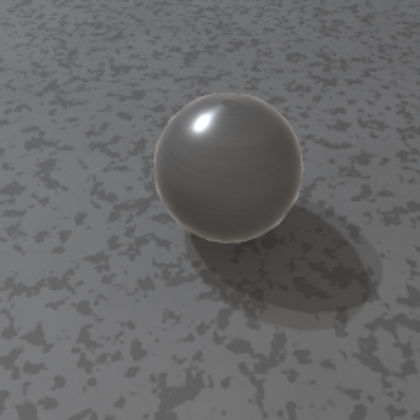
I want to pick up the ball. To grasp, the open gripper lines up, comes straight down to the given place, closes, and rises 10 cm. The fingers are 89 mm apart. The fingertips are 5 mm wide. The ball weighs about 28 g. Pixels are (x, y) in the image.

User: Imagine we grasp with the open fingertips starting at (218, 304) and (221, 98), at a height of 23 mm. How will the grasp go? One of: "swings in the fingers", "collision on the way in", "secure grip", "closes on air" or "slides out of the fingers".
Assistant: secure grip
